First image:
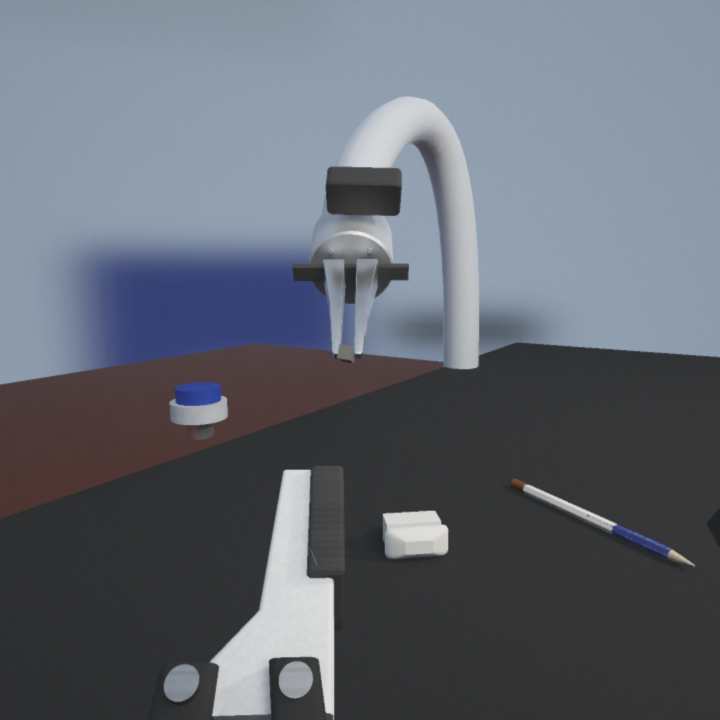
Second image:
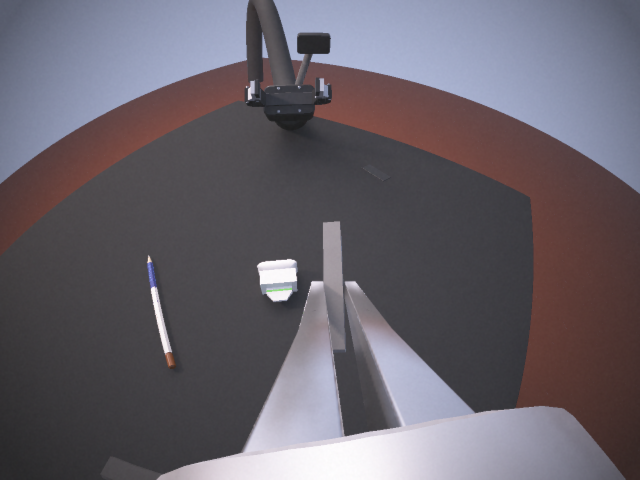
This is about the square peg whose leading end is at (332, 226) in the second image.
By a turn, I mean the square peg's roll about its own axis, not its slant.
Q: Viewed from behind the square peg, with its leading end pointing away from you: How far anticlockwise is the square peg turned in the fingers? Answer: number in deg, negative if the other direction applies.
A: 10
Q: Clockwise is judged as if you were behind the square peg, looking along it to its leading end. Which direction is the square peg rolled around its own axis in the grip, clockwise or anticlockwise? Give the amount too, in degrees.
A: Anticlockwise, 10 degrees
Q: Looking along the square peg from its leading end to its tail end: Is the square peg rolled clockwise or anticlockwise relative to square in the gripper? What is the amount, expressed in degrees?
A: Clockwise, 10 degrees
